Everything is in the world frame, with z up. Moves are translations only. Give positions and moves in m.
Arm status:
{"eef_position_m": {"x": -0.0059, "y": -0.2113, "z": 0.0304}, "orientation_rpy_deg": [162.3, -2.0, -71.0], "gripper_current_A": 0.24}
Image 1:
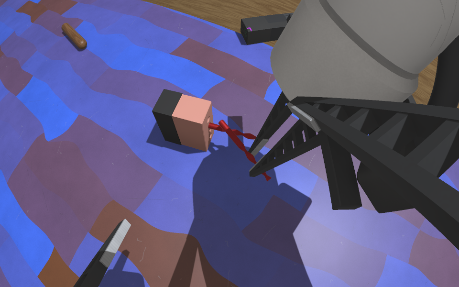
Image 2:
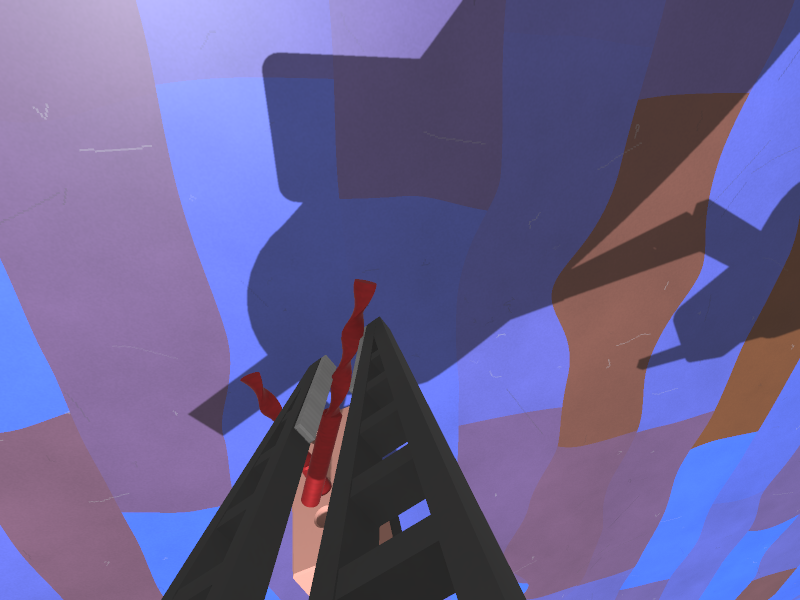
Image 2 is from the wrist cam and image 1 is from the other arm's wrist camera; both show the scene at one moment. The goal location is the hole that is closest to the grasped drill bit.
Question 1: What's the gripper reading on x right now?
-0.0059 m
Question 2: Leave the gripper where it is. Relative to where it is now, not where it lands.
{"x": 0.0000, "y": 0.0000, "z": 0.0000}
